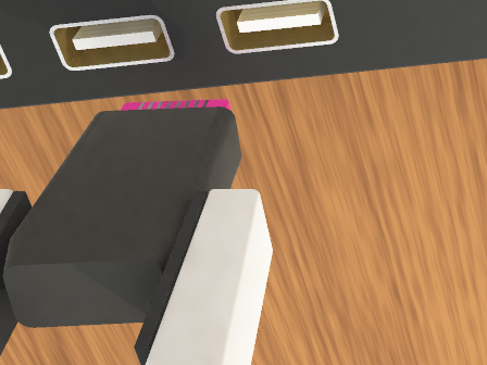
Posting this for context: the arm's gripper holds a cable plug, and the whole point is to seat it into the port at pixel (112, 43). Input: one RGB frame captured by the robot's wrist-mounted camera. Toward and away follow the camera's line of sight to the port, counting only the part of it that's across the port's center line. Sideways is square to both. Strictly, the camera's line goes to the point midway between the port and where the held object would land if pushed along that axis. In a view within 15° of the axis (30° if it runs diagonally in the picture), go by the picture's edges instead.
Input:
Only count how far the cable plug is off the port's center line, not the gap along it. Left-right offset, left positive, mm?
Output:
-14.3 mm

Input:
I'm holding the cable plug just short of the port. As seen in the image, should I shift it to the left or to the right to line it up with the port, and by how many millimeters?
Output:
To the left, 14.3 mm

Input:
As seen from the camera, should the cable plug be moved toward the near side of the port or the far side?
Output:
near

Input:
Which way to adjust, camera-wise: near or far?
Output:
Near.

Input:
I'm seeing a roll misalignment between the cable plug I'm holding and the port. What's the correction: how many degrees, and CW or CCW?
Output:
6° CCW

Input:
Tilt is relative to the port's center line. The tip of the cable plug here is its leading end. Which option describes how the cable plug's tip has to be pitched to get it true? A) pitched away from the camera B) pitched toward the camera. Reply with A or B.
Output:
B
